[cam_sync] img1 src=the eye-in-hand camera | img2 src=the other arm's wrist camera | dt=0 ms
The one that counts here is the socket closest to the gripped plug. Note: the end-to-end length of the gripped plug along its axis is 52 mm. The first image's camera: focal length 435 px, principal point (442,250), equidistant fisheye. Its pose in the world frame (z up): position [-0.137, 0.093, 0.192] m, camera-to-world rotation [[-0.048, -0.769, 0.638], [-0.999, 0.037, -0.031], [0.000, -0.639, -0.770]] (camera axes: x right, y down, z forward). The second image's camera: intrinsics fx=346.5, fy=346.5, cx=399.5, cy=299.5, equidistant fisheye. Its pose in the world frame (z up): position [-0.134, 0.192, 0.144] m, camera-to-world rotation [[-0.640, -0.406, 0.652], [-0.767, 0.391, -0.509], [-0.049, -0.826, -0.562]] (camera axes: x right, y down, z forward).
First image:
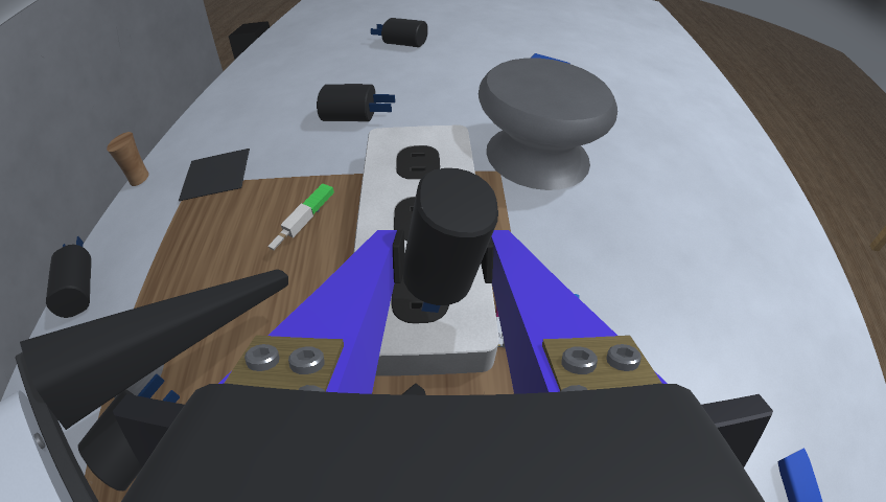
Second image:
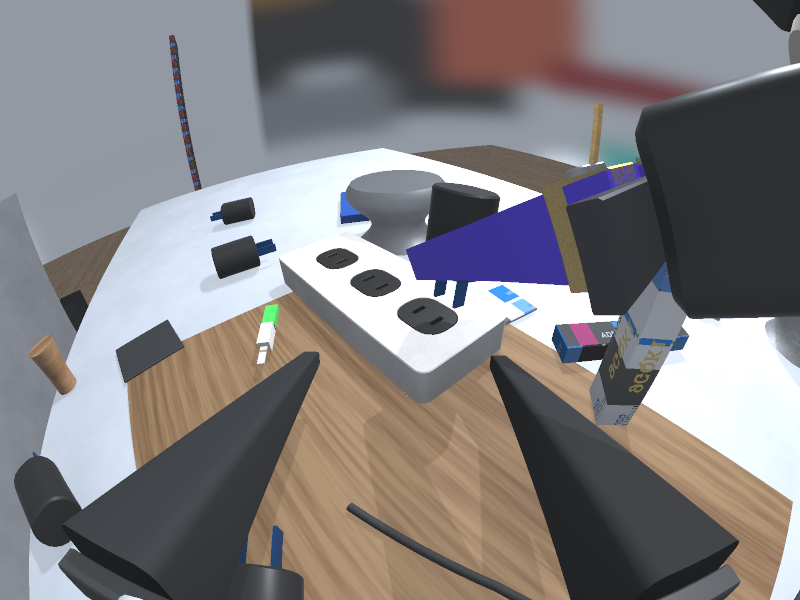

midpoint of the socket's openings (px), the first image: (419,292)
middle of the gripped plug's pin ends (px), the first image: (429,296)
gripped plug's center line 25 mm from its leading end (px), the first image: (441,256)
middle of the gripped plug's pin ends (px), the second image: (448,301)
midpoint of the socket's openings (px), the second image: (427,314)
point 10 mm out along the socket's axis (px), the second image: (427,297)
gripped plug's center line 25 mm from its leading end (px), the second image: (456,250)
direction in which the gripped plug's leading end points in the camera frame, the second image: [-0.09, 0.88, 0.46]
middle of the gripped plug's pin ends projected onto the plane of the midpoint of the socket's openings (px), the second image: (447,320)
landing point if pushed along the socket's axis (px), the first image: (430,311)
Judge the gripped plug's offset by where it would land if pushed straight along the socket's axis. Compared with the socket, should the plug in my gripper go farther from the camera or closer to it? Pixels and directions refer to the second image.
It should go farther from the camera.
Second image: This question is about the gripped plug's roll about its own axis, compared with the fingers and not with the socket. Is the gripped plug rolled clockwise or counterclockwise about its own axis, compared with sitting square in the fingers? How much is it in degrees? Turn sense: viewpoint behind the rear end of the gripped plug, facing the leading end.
0°
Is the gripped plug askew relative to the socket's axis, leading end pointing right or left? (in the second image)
left
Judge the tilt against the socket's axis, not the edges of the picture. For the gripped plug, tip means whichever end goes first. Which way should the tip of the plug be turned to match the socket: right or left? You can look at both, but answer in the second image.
Right
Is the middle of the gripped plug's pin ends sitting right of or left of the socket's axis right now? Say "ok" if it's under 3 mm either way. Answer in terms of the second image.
right
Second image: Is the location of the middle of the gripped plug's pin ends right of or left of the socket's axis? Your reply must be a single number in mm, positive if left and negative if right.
-10.0
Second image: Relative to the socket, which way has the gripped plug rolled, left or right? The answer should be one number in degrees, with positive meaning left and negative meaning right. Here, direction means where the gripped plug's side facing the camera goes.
3
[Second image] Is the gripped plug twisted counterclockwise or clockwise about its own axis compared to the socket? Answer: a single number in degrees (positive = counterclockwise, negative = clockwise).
-3
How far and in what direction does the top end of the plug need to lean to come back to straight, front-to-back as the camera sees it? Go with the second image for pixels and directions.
8° toward the camera
